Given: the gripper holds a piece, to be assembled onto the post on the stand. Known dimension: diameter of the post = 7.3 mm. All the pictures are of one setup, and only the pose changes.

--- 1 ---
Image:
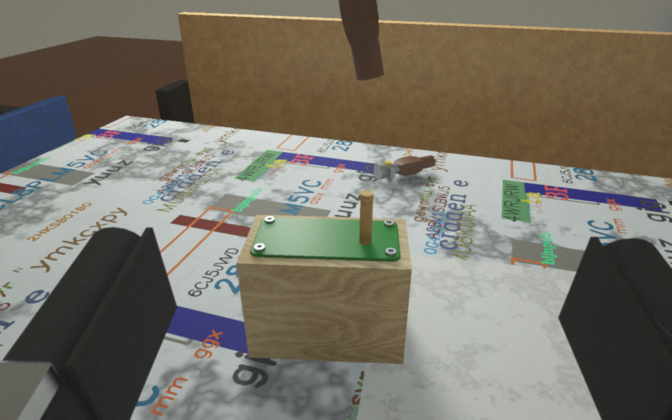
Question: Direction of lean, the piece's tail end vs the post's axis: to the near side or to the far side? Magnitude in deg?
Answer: far side, 6°

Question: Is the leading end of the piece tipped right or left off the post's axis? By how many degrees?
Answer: right, 12°
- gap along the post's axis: 63.5 mm

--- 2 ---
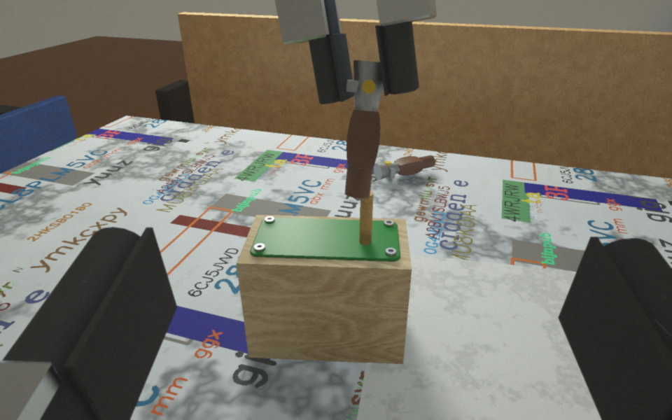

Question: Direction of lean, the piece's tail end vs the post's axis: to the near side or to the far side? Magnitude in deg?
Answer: far side, 14°

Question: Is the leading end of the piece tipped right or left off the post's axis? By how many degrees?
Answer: left, 5°
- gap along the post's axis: 1.8 mm

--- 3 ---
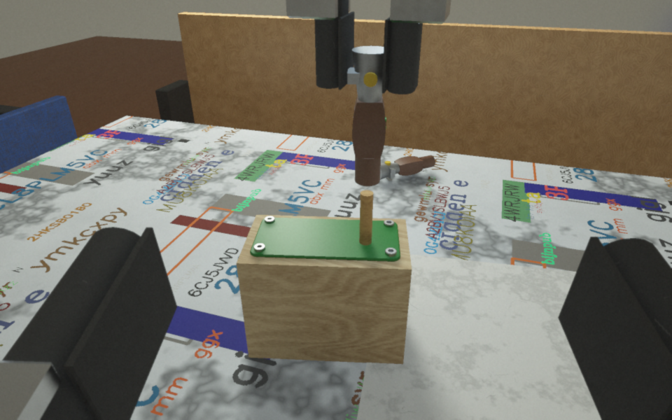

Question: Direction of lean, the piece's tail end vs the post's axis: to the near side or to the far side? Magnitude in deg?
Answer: 0°

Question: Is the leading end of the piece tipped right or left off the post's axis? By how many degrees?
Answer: 0°
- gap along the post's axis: 7.4 mm

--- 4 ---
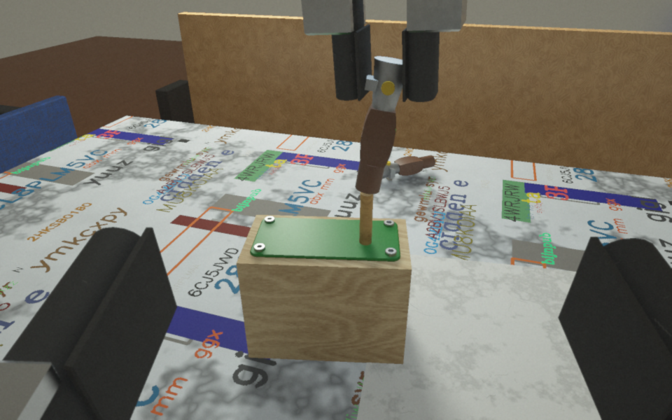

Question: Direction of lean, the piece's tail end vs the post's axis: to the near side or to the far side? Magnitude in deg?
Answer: far side, 4°

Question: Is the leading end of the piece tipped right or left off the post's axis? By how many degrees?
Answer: left, 9°
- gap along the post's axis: 2.5 mm

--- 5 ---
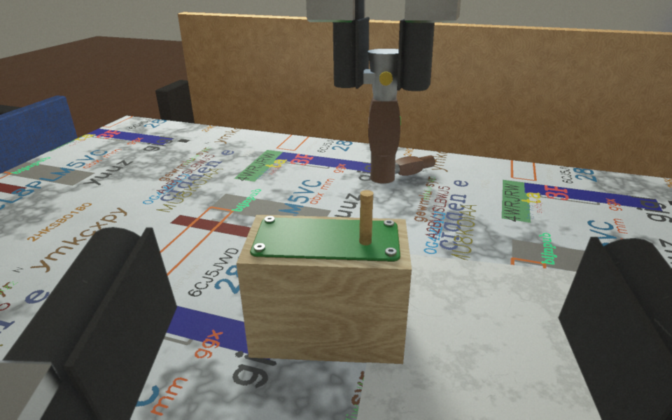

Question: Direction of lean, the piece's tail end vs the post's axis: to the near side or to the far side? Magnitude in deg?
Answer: far side, 4°

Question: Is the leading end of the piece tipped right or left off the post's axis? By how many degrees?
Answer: right, 1°
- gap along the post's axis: 4.3 mm

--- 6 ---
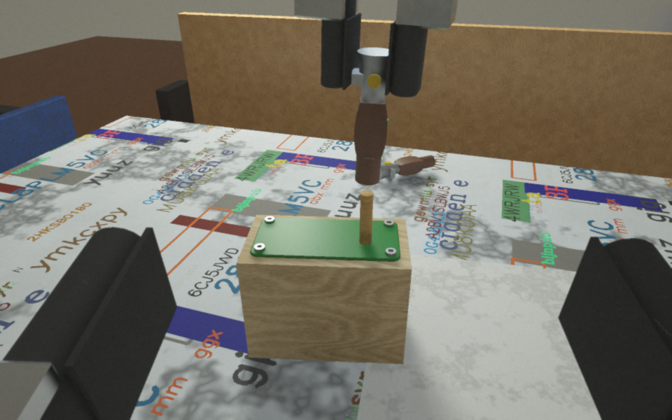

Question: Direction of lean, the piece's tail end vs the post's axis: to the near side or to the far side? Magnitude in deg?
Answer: near side, 1°

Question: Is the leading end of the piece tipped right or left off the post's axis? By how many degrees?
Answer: left, 2°
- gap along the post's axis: 6.0 mm

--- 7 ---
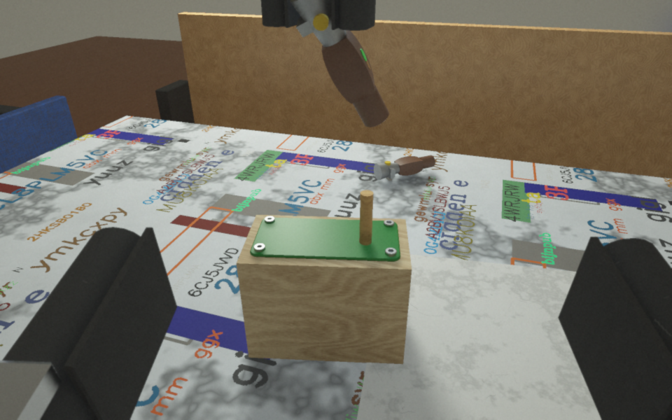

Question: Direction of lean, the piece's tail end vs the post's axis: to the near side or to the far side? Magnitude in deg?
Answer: near side, 13°

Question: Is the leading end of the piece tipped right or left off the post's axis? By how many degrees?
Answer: right, 26°
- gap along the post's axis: 43.7 mm

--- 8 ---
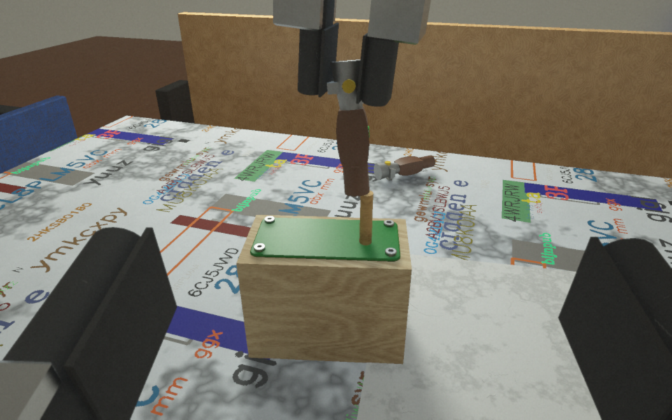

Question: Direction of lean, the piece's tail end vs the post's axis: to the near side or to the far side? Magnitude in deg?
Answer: far side, 12°

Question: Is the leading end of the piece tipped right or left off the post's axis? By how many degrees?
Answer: right, 5°
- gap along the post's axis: 1.6 mm
